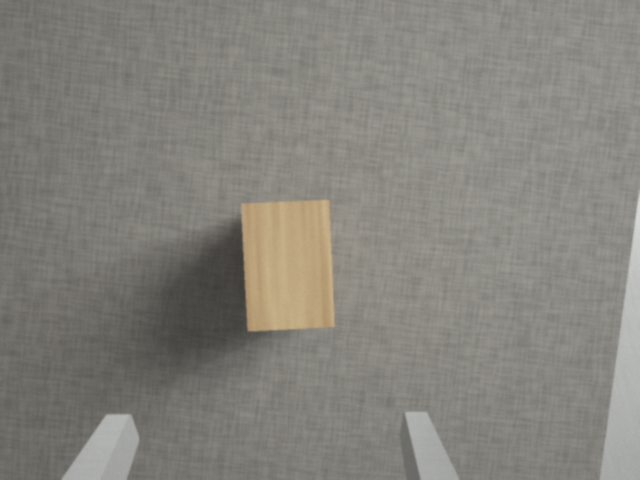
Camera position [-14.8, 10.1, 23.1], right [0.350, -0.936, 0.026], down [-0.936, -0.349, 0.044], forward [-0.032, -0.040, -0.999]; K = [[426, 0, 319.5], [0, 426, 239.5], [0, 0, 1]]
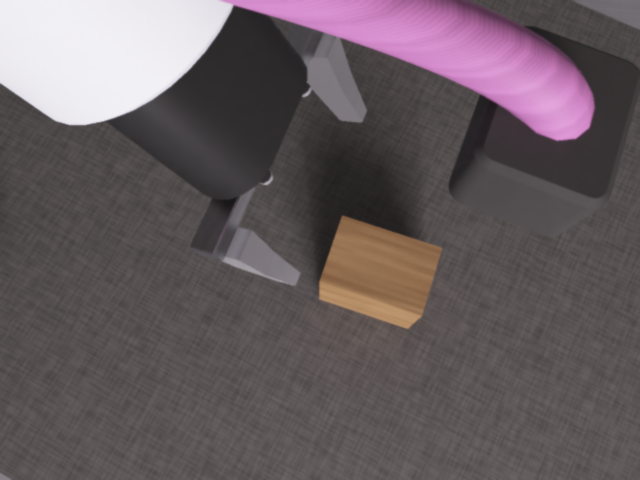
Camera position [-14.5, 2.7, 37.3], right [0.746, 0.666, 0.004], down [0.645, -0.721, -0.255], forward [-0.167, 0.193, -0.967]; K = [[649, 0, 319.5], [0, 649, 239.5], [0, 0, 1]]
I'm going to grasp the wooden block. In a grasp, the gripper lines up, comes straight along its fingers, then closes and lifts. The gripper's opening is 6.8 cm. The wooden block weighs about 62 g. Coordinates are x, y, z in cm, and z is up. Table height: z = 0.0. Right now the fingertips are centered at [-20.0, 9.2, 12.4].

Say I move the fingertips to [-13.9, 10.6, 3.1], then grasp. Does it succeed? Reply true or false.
true

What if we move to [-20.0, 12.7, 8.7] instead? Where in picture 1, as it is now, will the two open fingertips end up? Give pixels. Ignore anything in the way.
[80, 339] and [283, 338]
